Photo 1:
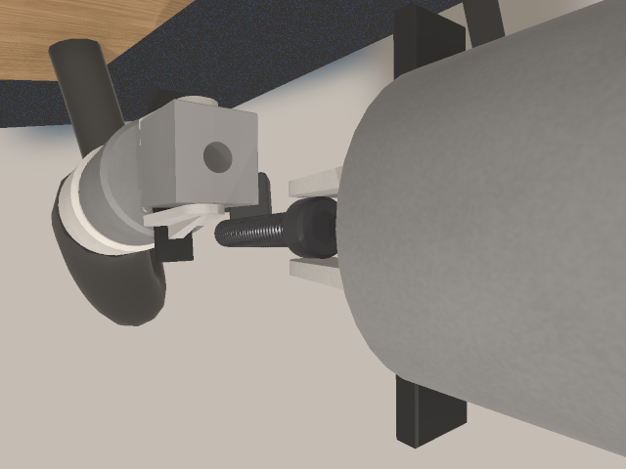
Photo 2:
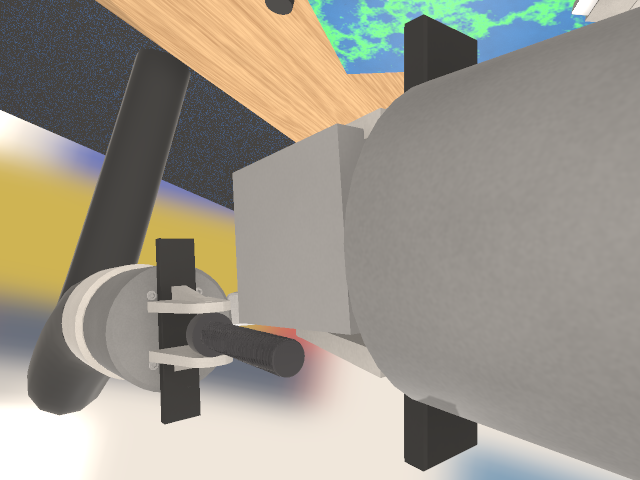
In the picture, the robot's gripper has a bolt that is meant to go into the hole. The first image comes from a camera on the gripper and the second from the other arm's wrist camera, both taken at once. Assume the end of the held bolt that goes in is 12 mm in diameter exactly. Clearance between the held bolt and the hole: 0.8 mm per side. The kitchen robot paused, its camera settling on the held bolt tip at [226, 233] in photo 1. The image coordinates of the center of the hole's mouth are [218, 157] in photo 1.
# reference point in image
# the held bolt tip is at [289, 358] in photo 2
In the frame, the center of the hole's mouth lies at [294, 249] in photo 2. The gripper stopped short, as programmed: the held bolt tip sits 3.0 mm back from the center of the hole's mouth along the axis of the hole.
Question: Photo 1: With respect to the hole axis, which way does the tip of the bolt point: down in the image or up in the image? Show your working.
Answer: Tip at [226, 233]
50 mm back along its center line: [286, 229]
If it were straight, that would be at [294, 234]
The difference has a component of 6.4 px up in the image
At about 2.95 px/mm, that's 6.4 / 2.95 = 2.2 mm
Its rear end leans asin(2.2 / 50) = 3° that way, so its tip points down in the image
Final answer: Down
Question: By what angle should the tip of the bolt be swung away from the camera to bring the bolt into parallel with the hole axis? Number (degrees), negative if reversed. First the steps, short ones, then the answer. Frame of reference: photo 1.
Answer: If it were straight, the bolt would be seen about 27° from end-on
It's seen about 23° from end-on
Its rear end leans 27 - 23 = 4° closer to the camera, so its tip points farther from the camera
Final answer: -4
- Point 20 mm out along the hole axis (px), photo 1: [240, 150]
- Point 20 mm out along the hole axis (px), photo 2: [261, 254]
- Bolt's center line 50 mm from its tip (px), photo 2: [225, 338]
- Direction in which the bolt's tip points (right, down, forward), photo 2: [0.56, -0.06, -0.82]
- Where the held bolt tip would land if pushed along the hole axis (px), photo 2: [294, 359]
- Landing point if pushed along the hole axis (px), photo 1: [223, 233]
